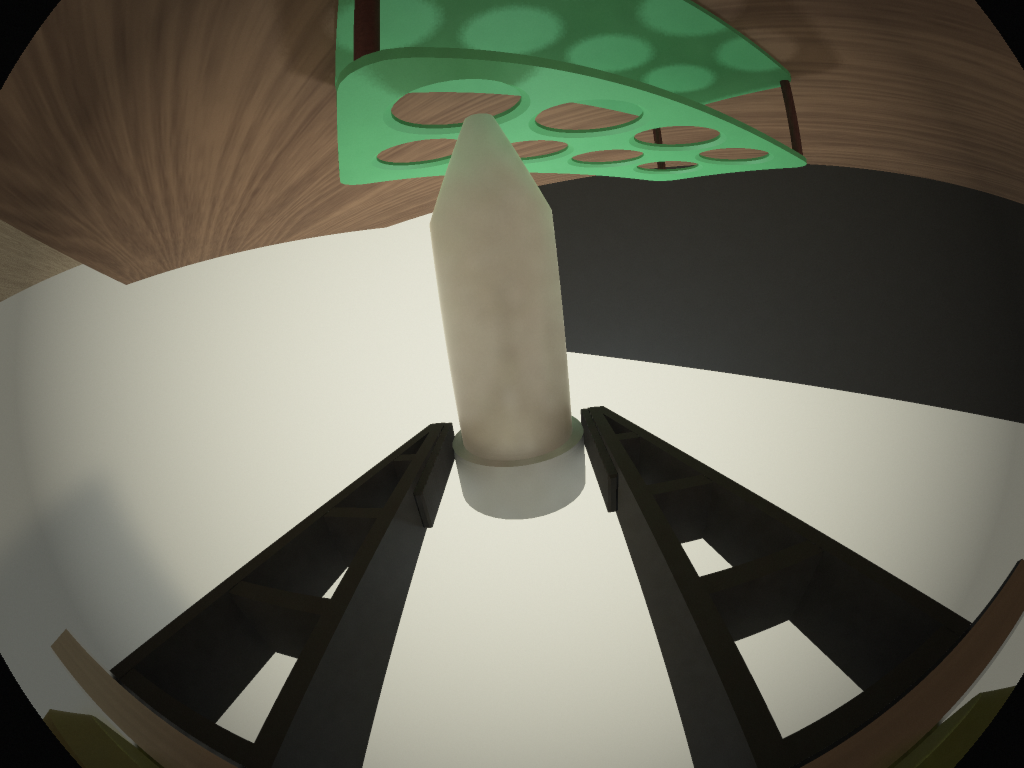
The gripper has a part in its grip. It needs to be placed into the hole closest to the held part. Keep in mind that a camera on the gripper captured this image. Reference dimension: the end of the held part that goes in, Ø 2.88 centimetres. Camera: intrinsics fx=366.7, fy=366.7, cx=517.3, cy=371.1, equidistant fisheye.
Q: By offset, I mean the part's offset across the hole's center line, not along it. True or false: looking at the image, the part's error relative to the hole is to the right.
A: True
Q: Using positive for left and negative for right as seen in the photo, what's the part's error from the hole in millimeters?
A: -5.2 mm
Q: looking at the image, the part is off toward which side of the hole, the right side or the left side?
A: the right side
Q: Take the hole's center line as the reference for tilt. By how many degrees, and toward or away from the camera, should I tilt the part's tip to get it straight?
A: 4 degrees, toward the camera.
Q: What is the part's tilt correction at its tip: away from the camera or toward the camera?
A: The tip needs 4° toward the camera.
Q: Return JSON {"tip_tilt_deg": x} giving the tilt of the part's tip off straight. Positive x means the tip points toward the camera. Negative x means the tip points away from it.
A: {"tip_tilt_deg": -4}
